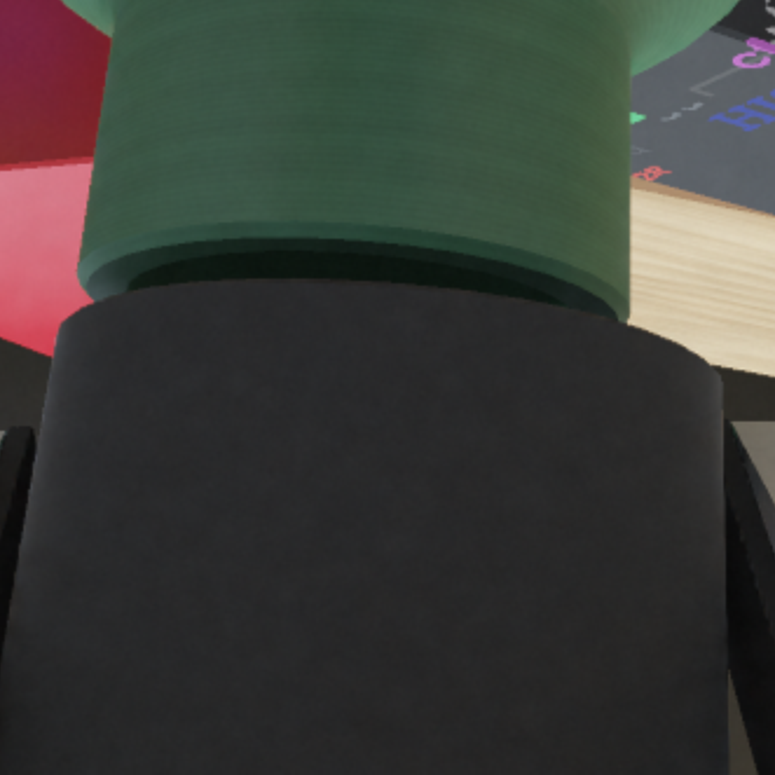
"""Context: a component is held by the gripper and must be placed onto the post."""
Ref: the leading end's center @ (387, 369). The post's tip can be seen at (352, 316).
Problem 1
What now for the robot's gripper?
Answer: Move the component 2.3 mm left and 0.9 mm to the near side. Then push it straight on.
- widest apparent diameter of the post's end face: 532 px
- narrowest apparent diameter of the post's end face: 129 px
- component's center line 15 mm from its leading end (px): (366, 637)
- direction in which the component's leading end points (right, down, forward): [0.08, -0.92, 0.39]
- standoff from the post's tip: 2.9 mm
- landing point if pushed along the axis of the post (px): (390, 322)
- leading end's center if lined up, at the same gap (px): (348, 364)
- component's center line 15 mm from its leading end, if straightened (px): (370, 637)
